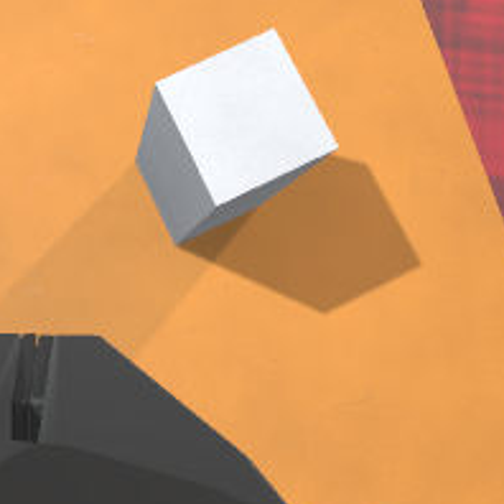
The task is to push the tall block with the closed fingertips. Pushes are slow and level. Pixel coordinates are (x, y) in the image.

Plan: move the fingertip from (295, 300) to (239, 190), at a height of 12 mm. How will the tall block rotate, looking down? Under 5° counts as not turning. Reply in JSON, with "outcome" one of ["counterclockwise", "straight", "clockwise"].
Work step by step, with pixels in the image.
In the image, it goes mostly up.
The center of mass is at (216, 155). Projected to the push's height, it's at (200, 177).
The push's line passes right of the center of mass.
Pushing up, right of the center of mass, turns it counterclockwise.
Answer: {"outcome": "counterclockwise"}
